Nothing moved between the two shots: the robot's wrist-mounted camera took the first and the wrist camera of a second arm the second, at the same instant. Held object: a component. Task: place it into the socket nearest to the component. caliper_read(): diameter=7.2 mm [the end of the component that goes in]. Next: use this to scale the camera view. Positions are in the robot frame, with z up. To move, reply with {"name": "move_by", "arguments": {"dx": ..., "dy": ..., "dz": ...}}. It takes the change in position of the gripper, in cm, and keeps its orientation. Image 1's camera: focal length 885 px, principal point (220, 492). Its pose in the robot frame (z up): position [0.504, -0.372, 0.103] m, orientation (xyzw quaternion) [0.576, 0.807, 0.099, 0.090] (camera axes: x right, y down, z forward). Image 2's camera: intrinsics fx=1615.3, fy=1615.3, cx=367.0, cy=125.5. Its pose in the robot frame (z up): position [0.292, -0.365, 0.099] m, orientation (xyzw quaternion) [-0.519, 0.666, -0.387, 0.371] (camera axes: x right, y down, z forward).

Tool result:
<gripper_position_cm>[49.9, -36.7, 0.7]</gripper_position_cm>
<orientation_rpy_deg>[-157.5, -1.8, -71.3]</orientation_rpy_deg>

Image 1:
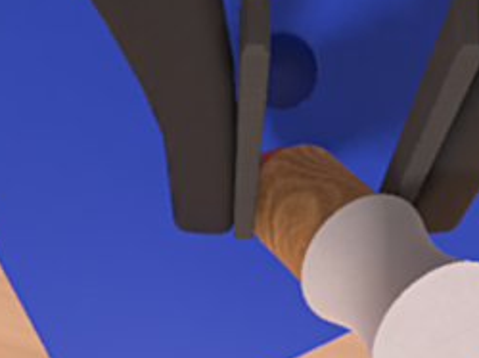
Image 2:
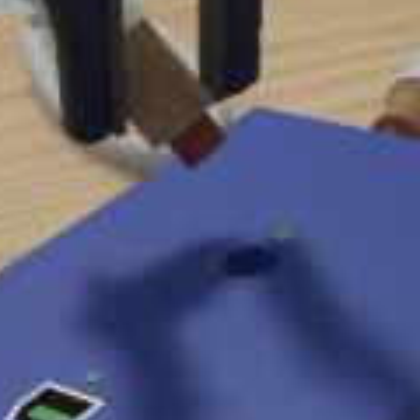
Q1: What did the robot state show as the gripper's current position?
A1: [49.9, -36.7, 0.7]

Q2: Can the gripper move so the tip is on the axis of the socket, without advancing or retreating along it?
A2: {"name": "move_by", "arguments": {"dx": -1.2, "dy": -0.3, "dz": 0.0}}

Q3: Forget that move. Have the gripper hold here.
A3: {"name": "move_by", "arguments": {"dx": 0.0, "dy": 0.0, "dz": 0.0}}
